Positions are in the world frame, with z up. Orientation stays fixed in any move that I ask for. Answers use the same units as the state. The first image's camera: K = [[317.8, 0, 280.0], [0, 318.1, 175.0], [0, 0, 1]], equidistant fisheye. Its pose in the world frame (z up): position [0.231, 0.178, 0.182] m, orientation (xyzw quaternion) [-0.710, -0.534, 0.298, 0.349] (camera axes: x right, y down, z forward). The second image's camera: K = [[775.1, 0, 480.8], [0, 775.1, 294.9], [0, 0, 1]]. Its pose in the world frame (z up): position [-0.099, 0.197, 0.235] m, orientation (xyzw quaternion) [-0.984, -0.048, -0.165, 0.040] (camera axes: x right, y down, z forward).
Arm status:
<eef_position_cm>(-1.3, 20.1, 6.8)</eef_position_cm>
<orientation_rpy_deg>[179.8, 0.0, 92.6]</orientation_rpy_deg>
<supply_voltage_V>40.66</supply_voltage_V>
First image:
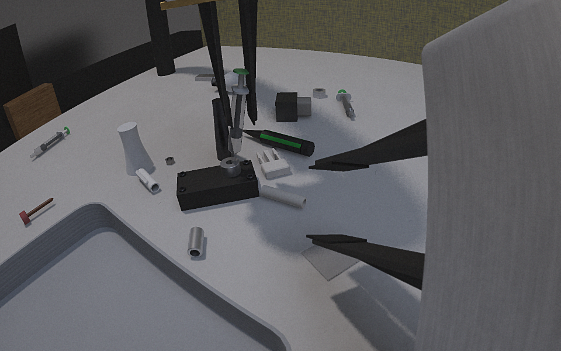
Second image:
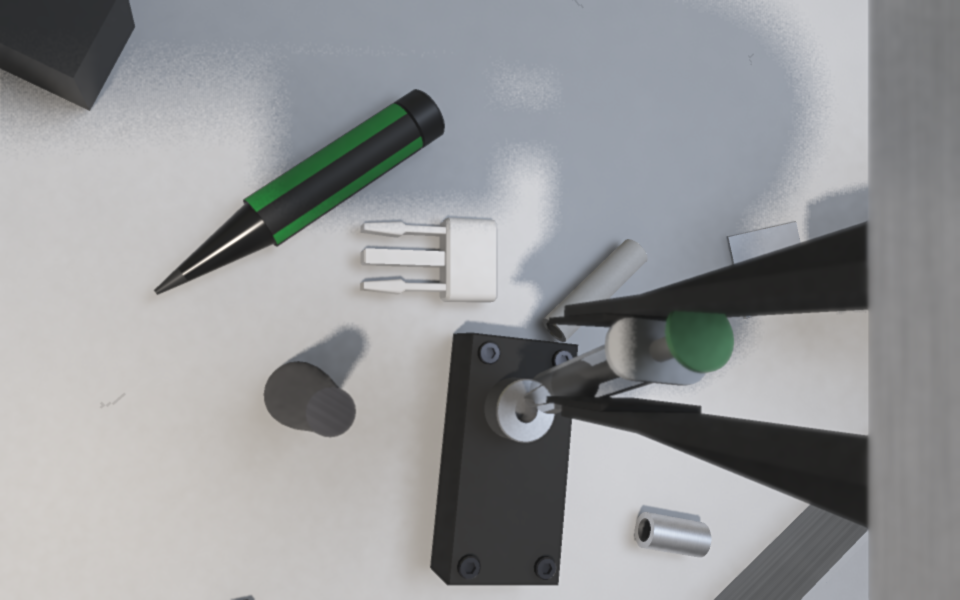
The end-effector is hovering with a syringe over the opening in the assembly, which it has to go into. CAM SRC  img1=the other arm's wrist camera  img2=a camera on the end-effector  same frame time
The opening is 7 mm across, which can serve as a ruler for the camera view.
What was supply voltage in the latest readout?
40.66 V
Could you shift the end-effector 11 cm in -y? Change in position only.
(0.0, -11.0, 0.0)
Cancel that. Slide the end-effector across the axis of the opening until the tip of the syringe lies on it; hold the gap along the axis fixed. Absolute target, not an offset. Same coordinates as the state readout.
(-1.4, 19.8, 6.8)
